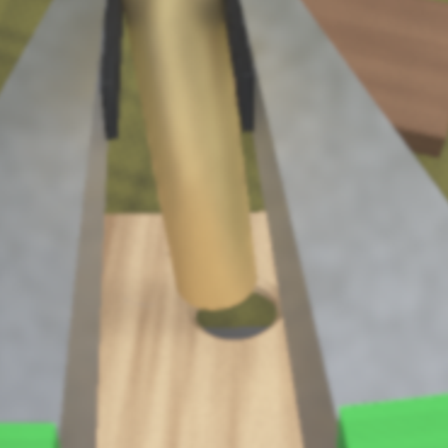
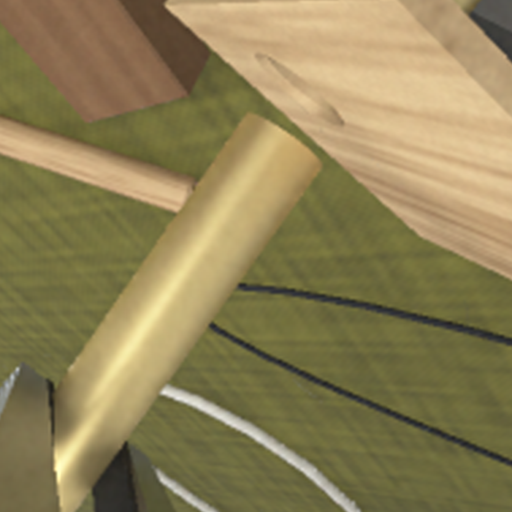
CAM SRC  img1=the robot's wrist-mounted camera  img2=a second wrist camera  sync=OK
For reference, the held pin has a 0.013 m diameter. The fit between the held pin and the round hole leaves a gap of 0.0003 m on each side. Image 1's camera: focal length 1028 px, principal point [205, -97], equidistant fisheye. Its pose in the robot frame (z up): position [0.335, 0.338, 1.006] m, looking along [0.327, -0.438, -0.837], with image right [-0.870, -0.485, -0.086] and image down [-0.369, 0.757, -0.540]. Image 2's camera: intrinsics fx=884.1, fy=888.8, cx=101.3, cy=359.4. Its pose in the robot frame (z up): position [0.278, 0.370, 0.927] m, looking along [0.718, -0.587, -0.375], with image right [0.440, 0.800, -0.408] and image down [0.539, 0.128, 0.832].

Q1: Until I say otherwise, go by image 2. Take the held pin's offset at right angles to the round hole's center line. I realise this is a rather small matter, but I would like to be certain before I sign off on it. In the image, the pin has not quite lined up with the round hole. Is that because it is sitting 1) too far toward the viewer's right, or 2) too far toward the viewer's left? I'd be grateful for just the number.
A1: 1
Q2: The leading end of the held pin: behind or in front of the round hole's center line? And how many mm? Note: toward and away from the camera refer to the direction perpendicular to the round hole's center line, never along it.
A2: behind, 1 mm
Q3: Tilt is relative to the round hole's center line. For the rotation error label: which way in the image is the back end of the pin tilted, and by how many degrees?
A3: Right, 4°
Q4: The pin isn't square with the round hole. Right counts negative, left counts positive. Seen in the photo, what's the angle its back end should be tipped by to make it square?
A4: 4°
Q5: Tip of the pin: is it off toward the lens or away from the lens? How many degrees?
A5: Away from the lens, 3°
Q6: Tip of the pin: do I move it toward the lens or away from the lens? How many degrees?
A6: Toward the lens, 3°
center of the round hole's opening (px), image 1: [235, 305]
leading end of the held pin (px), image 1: [216, 279]
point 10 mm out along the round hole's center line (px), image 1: [232, 260]
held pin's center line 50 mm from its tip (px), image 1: [174, 12]
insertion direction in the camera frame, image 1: [0.07, 0.93, 0.37]
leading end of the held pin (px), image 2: [284, 140]
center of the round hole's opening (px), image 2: [299, 90]
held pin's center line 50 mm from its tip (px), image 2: [82, 426]
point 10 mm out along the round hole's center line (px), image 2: [252, 149]
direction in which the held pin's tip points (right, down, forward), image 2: [0.57, -0.81, -0.15]
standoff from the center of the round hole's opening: 6 mm
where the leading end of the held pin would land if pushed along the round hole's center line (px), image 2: [313, 103]
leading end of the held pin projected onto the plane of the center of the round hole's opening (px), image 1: [218, 307]
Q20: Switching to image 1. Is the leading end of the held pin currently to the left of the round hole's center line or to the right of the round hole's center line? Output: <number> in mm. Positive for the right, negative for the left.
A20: -3
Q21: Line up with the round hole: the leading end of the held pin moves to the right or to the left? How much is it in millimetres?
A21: right, 3 mm
